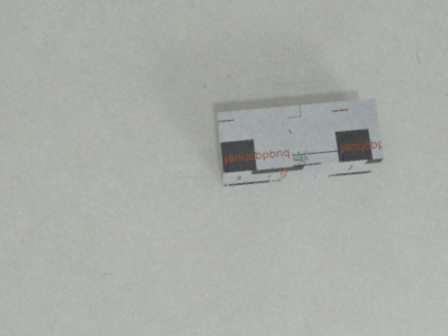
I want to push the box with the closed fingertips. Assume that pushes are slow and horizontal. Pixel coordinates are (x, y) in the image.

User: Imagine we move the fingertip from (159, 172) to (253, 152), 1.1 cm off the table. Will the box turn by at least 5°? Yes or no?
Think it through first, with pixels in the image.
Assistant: In the image, it goes mostly right.
The center of mass is at (296, 143). Projected to the push's height, it's at (295, 147).
The push's line passes through the center of mass.
Pushing right, through the center of mass, slides it with almost no turn.
Answer: No
